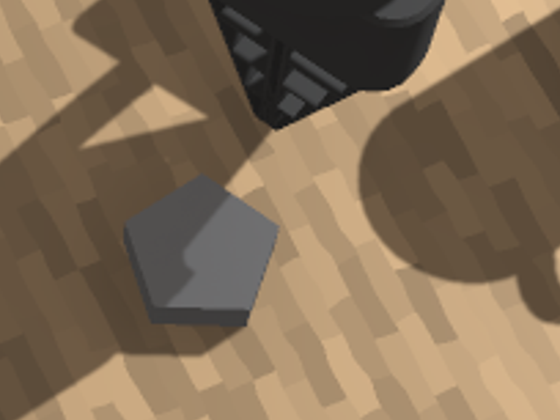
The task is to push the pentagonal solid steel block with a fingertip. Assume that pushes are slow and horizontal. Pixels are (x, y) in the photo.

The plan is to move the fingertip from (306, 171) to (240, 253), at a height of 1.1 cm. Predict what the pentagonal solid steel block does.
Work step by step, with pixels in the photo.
In the photo, it goes mostly down.
The center of mass is at (200, 256). Projected to the push's height, it's at (201, 252).
The push's line passes right of the center of mass.
Pushing down, right of the center of mass, turns it clockwise.
Answer: It slides, and turns clockwise by about 15° (seen from above).
